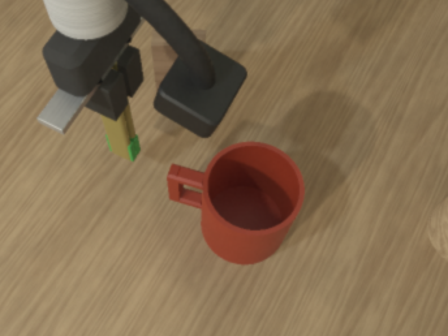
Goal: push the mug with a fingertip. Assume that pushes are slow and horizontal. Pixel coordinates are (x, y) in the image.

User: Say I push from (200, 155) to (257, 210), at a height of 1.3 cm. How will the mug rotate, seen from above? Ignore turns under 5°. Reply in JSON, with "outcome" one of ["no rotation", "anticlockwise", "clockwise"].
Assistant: {"outcome": "clockwise"}
